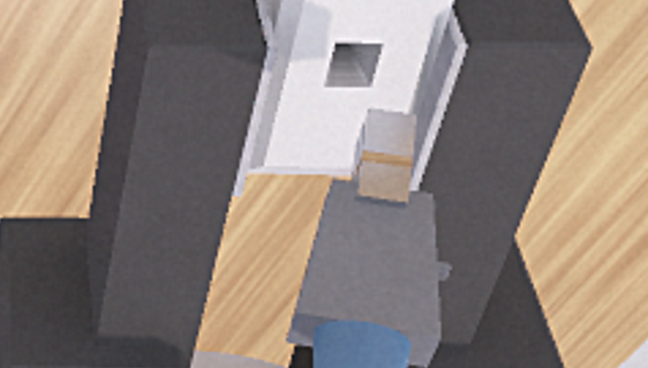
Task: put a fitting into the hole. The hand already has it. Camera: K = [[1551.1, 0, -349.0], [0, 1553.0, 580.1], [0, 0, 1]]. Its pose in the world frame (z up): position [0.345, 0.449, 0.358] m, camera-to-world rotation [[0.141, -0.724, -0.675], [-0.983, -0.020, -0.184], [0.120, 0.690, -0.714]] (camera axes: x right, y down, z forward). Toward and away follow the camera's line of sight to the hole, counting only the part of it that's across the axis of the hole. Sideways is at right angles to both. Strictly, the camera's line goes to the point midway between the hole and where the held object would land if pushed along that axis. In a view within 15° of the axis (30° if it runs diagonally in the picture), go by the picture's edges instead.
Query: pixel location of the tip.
(385, 128)

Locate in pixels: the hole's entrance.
(353, 65)

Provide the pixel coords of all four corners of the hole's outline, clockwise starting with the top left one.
(335, 42), (383, 43), (371, 87), (323, 86)

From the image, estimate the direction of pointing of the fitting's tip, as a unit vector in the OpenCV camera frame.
[0.33, -0.77, 0.55]

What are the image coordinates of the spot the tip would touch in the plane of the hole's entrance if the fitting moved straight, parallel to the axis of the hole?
(366, 89)

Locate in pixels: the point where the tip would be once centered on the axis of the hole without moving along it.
(372, 103)

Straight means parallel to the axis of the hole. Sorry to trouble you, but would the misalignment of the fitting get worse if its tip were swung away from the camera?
No

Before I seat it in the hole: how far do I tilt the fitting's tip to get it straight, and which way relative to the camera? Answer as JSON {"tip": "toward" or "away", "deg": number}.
{"tip": "away", "deg": 2}

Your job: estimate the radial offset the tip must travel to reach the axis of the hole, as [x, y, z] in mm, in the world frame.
[2.2, 2.4, -0.6]

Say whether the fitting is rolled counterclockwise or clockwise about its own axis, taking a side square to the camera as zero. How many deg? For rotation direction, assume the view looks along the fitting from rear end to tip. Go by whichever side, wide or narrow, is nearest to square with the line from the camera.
clockwise, 11 degrees

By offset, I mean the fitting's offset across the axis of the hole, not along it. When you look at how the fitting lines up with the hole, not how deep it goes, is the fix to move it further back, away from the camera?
No

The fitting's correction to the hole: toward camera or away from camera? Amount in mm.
Toward camera, 3.3 mm.

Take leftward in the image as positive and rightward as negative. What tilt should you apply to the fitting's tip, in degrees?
17°

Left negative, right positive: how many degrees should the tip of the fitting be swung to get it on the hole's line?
-17°

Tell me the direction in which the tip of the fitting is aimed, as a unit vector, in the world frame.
[0.24, -0.41, -0.88]

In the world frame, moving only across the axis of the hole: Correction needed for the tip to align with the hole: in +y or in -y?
+y

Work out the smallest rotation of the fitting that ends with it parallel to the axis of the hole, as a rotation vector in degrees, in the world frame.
[10, 13, -3]

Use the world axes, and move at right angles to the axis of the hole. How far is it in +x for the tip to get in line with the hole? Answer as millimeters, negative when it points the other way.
2.2
